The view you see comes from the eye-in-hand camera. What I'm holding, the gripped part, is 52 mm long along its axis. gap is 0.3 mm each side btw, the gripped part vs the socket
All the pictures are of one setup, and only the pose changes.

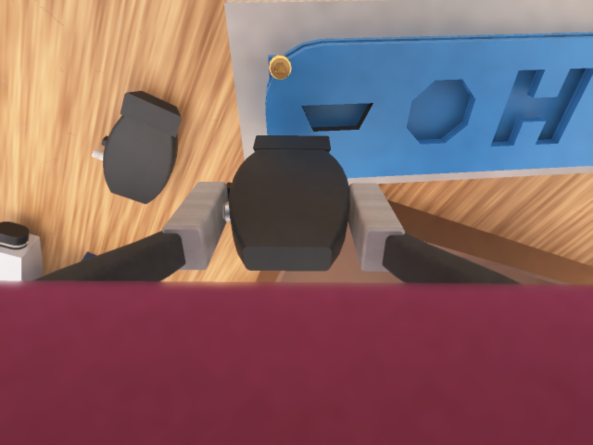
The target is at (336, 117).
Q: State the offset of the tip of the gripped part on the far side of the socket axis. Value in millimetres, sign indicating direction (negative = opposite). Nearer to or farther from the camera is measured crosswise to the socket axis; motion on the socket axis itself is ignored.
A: 1.4

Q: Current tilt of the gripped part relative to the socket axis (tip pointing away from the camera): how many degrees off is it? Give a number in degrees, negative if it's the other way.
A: 2

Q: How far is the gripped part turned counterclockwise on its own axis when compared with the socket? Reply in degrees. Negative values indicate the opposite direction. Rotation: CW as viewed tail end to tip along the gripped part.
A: -1
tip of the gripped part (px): (292, 147)
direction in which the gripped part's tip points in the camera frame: [0.00, -0.62, 0.79]

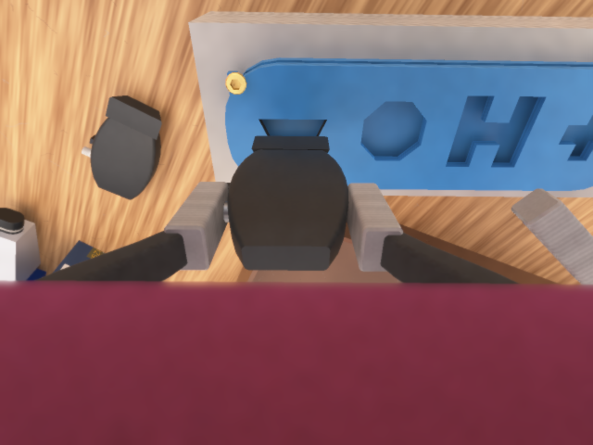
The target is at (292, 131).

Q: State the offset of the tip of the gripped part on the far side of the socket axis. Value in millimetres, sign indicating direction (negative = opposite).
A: -0.1

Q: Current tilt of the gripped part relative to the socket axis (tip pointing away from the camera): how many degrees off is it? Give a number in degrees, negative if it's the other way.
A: 0

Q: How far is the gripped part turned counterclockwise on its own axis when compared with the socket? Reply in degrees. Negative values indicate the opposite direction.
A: 0
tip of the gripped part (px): (291, 147)
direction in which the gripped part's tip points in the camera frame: [-0.01, -0.61, 0.79]

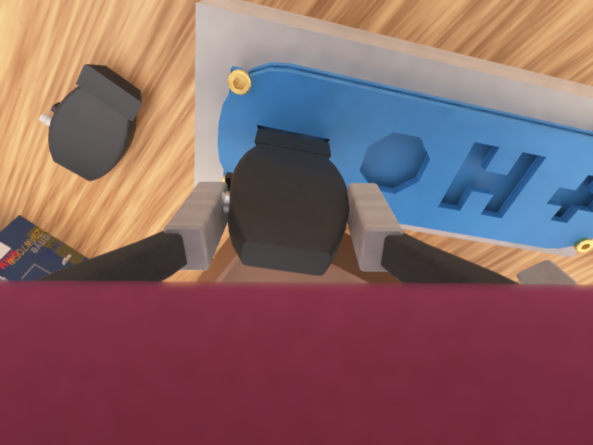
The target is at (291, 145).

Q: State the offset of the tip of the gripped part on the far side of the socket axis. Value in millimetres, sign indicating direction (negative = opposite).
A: -0.1

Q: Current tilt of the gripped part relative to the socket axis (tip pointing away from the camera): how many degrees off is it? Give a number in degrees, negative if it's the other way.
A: 0

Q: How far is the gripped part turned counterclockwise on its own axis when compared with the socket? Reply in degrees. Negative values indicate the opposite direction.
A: 0
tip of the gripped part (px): (291, 146)
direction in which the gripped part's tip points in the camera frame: [0.00, -0.62, 0.79]

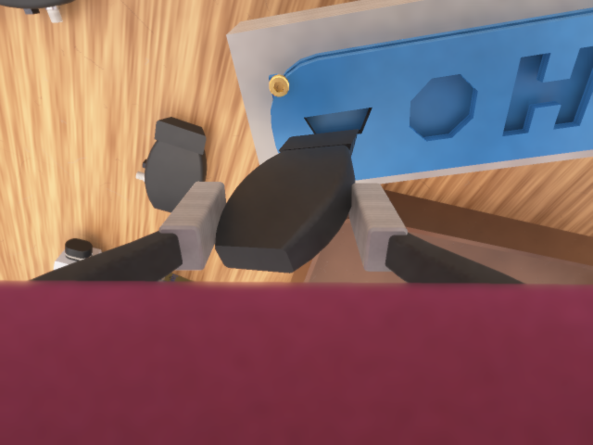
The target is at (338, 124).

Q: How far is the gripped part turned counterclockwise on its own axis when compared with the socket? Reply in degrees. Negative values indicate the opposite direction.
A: 7
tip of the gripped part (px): (326, 144)
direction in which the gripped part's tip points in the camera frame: [0.34, -0.62, 0.70]

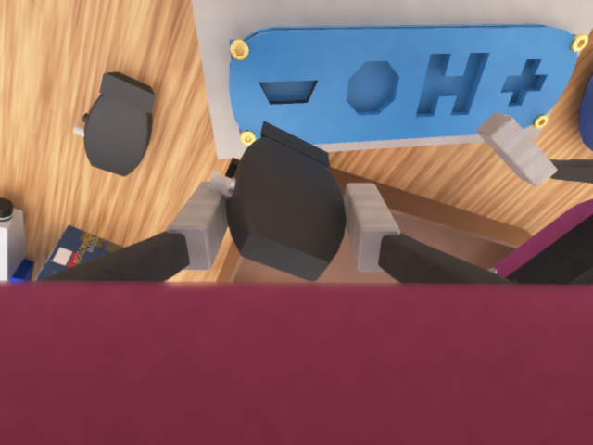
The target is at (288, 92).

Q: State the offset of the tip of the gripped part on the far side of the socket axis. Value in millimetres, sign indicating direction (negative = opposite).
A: 2.6

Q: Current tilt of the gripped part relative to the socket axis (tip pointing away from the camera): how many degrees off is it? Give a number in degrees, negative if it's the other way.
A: 4

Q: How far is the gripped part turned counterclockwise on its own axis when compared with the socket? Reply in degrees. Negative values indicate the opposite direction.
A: -27
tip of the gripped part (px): (291, 147)
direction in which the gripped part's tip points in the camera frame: [0.00, -0.62, 0.79]

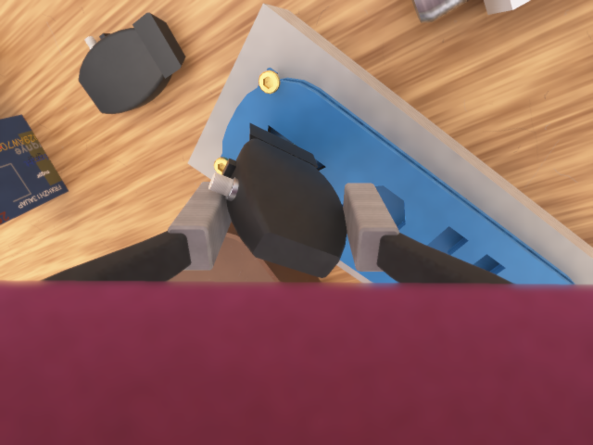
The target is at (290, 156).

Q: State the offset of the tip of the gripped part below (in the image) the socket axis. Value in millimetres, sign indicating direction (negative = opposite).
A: -4.3

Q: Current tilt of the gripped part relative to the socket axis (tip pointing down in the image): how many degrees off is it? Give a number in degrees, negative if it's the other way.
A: -7

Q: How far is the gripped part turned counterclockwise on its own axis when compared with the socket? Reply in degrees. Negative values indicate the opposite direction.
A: 3
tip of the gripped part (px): (276, 149)
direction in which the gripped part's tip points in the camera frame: [-0.14, -0.59, 0.79]

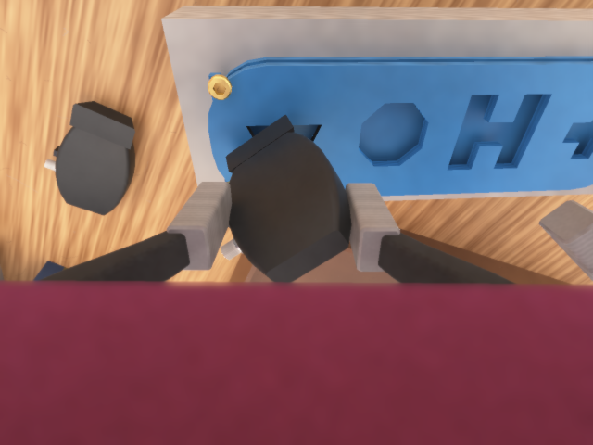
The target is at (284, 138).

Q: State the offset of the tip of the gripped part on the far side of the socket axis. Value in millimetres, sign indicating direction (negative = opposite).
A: 1.0

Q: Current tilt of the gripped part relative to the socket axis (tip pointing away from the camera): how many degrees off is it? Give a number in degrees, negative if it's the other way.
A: -2

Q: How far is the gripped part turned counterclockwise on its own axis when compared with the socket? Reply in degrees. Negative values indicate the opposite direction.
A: 31
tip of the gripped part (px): (262, 144)
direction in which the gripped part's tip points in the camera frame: [-0.27, -0.63, 0.73]
